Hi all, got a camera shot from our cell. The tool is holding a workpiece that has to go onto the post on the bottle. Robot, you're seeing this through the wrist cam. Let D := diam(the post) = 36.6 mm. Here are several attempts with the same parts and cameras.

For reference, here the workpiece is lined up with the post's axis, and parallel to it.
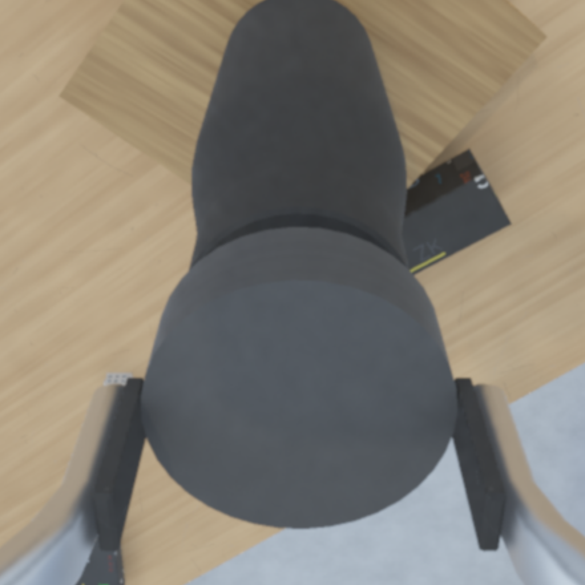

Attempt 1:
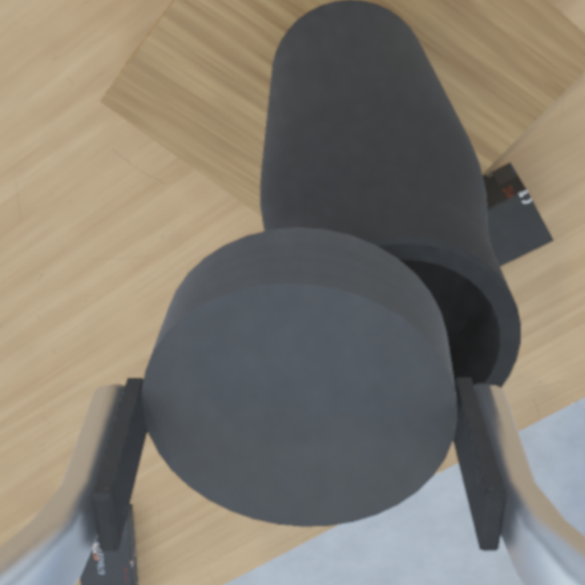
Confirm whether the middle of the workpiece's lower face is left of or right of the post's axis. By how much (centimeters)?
Left, 1.39 cm

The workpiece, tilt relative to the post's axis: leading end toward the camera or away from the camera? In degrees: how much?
Toward, 1°
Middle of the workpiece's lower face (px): (304, 349)
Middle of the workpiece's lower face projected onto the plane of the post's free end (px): (303, 341)
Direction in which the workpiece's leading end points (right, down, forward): [0.07, -0.44, 0.89]
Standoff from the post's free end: 0.20 cm

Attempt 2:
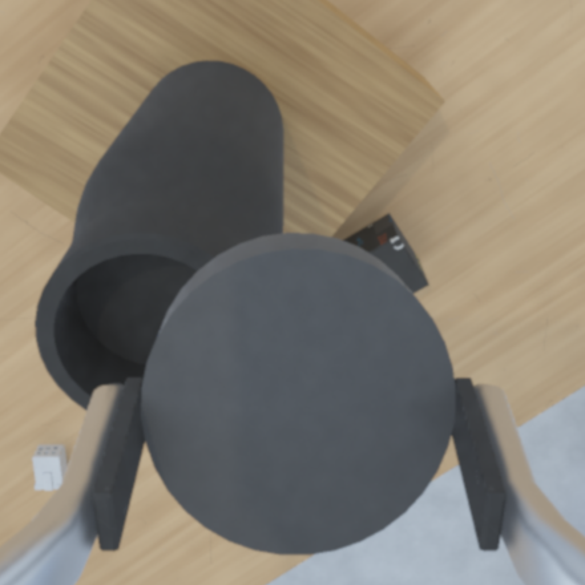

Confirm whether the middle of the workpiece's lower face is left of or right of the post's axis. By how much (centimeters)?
Right, 2.37 cm

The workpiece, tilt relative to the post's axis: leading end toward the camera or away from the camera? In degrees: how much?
Away, 13°
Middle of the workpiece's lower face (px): (294, 370)
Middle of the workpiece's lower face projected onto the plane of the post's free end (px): (293, 321)
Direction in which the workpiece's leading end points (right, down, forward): [-0.06, -0.09, 0.99]
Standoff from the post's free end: 1.49 cm

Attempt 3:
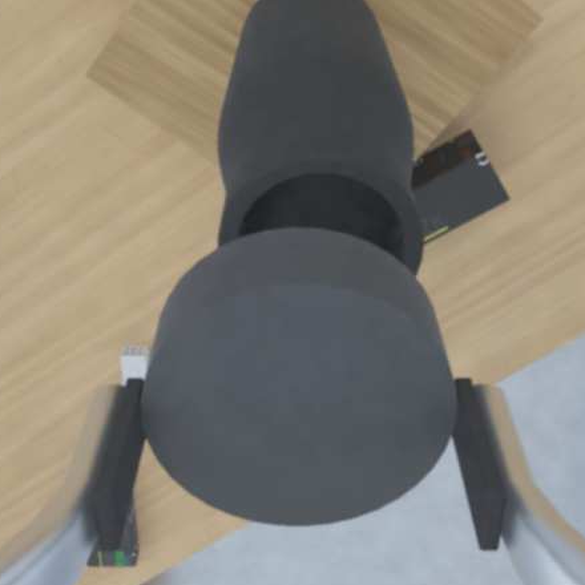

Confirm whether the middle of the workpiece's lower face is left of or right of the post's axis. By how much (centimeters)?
Left, 0.40 cm

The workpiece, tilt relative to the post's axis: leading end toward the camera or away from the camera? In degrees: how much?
Toward, 2°
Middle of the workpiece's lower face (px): (298, 349)
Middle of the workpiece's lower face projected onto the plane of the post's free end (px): (298, 253)
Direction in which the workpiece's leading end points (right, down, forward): [-0.01, -0.44, 0.90]
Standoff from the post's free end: 2.75 cm

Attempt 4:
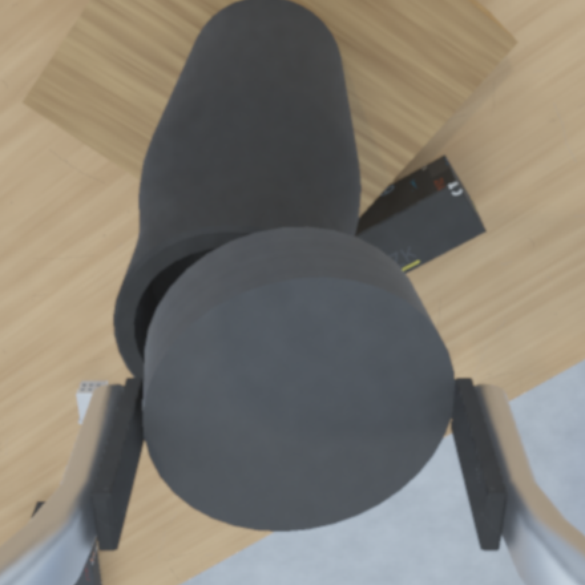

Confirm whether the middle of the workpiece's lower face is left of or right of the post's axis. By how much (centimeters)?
Right, 0.84 cm

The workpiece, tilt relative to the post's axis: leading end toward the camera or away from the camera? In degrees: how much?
Away, 2°
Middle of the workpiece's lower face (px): (288, 351)
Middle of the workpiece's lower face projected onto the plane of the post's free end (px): (289, 332)
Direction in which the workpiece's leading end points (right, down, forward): [-0.15, -0.40, 0.90]
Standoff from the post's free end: 0.48 cm

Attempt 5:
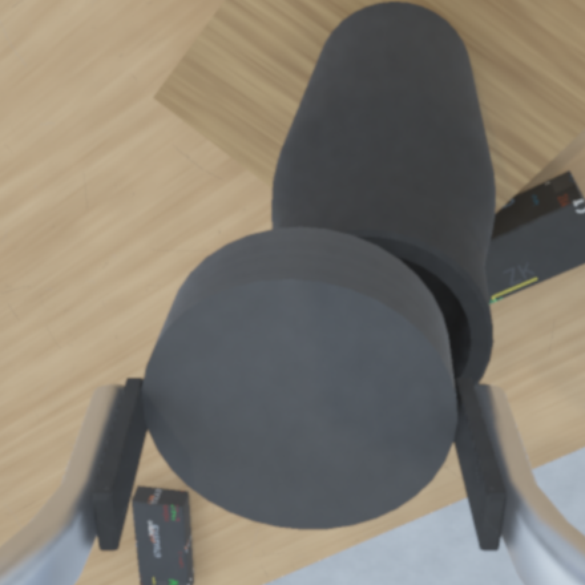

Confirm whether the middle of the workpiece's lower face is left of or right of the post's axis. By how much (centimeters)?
Left, 0.90 cm
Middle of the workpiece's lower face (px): (305, 351)
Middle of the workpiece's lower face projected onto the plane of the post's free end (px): (309, 331)
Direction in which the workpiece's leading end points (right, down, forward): [0.09, -0.41, 0.91]
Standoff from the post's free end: 0.49 cm

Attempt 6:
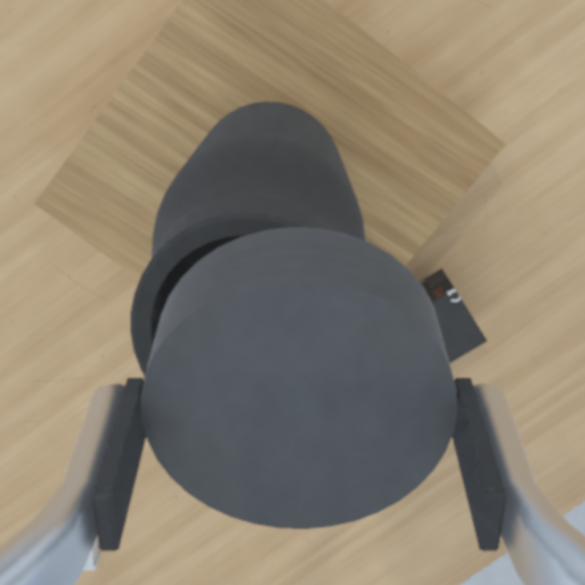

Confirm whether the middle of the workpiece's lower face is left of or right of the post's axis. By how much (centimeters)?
Right, 0.79 cm

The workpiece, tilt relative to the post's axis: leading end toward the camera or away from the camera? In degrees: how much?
Toward, 14°
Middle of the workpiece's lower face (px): (299, 350)
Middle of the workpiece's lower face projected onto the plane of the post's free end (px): (298, 331)
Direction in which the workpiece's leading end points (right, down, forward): [0.00, -0.42, 0.91]
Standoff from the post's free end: 0.76 cm

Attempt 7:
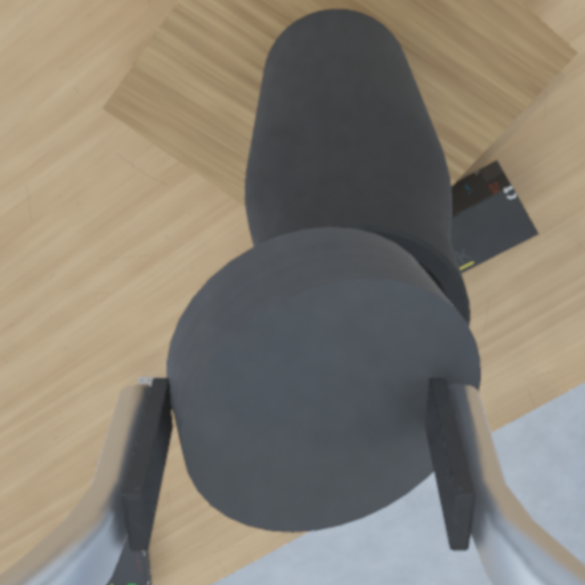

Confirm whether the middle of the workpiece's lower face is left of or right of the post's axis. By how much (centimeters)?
Left, 0.83 cm

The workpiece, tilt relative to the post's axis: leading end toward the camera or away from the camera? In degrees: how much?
Toward, 2°
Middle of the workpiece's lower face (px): (307, 351)
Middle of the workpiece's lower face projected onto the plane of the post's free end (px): (307, 294)
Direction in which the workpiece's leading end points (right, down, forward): [-0.29, -0.41, 0.86]
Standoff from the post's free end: 1.52 cm
